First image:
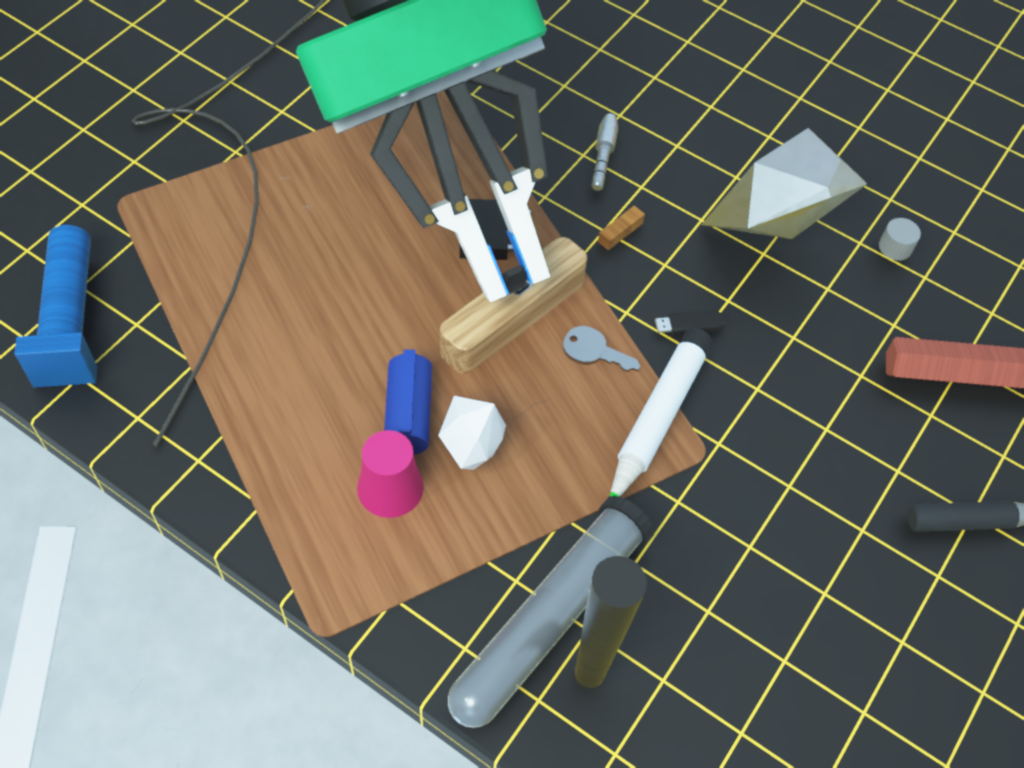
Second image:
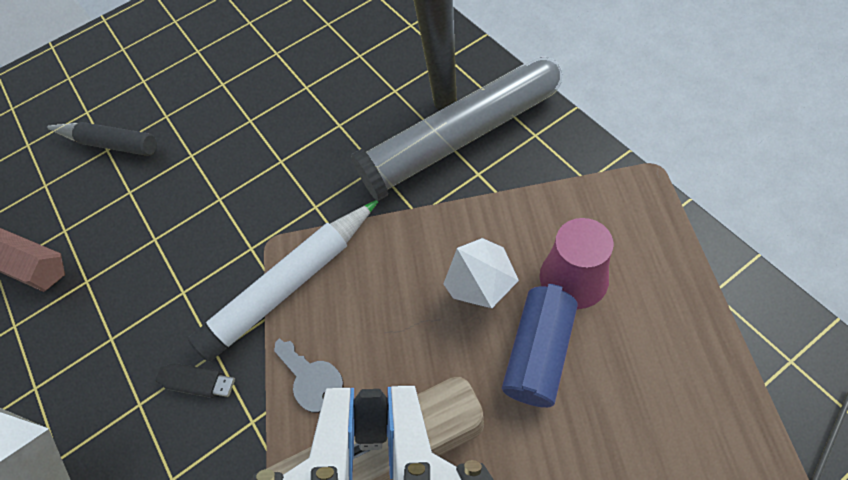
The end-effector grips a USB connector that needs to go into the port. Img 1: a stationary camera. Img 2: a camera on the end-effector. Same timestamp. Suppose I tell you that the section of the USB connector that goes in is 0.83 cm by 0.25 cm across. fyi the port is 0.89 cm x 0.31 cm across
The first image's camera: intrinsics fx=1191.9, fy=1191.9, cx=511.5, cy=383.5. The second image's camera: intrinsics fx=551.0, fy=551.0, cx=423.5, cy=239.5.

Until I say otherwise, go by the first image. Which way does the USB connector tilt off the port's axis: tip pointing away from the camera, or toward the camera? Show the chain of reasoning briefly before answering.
Tip at (514, 289)
30 mm back along its center line: (514, 273)
If it were straight, that would be at (517, 251)
The difference has a component of 19.3 px toward the camera
At about 1.71 px/mm, that's 19.3 / 1.71 = 11.3 mm
Its tail end leans asin(11.3 / 30) = 22° that way, so its tip points away from the camera
So: Away

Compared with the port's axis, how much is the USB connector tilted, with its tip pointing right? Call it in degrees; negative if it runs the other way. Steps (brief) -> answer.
Tip at (514, 289)
30 mm back along its center line: (514, 273)
If it were straight, that would be at (517, 251)
The difference has a component of 1.3 px left
At about 2.15 px/mm, that's 1.3 / 2.15 = 0.6 mm
Its tail end leans asin(0.6 / 30) = 1° that way, so its tip points right
So: 1

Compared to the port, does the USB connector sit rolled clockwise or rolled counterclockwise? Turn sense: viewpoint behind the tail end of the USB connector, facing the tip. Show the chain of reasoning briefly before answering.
Across its tip, its midline runs from (506, 293) to (521, 286)
Matched to the port, that would run from (508, 295) to (520, 284)
So it's rolled about 20° clockwise
So: Clockwise

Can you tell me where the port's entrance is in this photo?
(522, 288)

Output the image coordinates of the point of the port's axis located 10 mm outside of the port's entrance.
(523, 276)

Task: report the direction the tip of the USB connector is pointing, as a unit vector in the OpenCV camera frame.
[0.00, 0.17, 0.99]

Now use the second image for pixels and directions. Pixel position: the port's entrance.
(359, 449)

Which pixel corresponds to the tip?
(371, 447)

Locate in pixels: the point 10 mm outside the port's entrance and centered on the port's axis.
(353, 444)

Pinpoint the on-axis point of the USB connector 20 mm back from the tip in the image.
(370, 418)

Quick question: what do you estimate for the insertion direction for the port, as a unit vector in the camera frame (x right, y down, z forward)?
[0.12, 0.48, 0.87]

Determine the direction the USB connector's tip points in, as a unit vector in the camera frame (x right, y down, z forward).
[-0.06, 0.75, 0.66]

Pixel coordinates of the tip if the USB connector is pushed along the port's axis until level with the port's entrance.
(371, 447)

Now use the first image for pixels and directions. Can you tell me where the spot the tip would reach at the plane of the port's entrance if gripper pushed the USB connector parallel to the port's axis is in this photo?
(514, 291)

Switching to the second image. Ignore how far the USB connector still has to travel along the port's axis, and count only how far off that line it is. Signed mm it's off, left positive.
-4.6 mm
